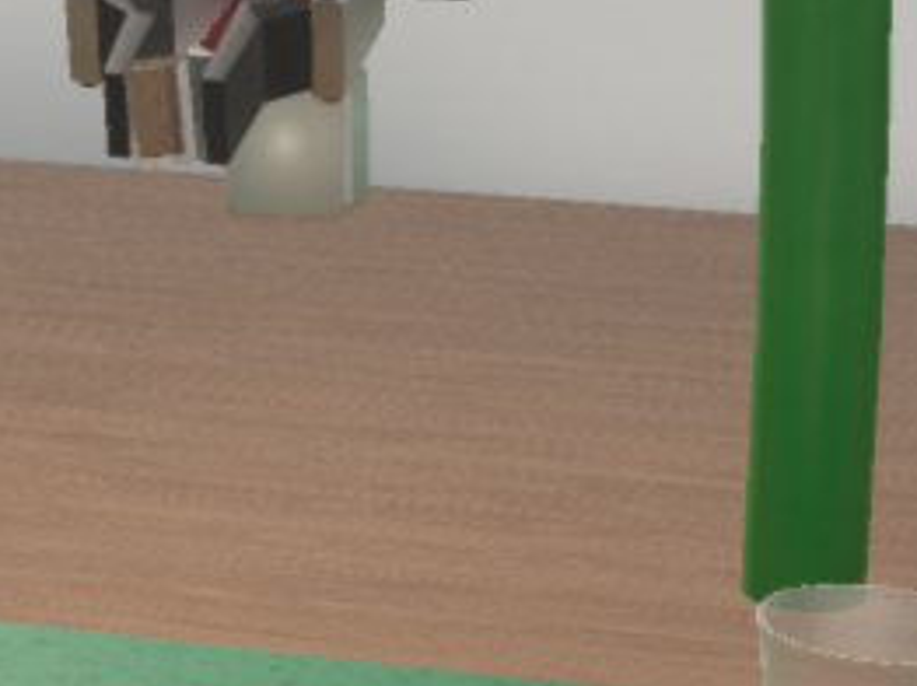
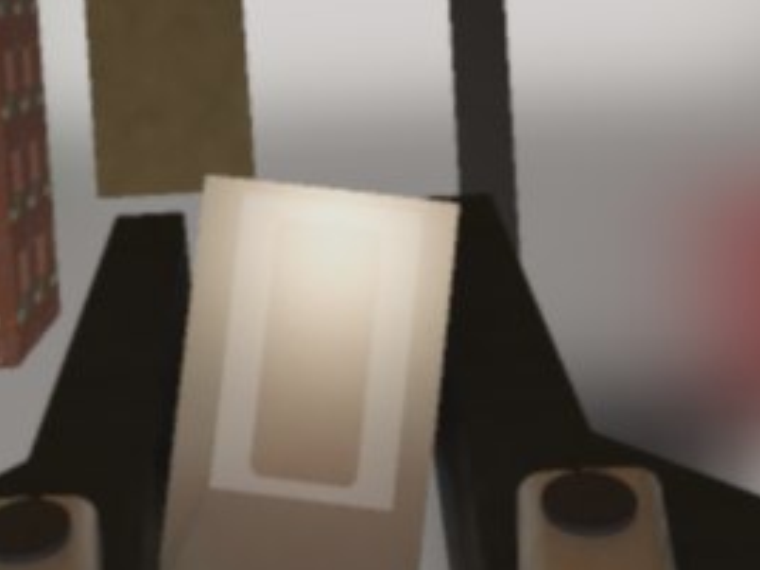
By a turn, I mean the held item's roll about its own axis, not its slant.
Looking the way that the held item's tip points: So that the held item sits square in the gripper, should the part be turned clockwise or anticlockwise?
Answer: Anticlockwise
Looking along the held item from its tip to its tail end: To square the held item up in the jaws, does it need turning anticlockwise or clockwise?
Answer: Clockwise
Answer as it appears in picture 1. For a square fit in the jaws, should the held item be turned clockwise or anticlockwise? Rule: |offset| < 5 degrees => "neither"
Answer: Clockwise
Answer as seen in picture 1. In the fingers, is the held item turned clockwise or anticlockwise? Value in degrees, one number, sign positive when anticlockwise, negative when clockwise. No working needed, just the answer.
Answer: +10
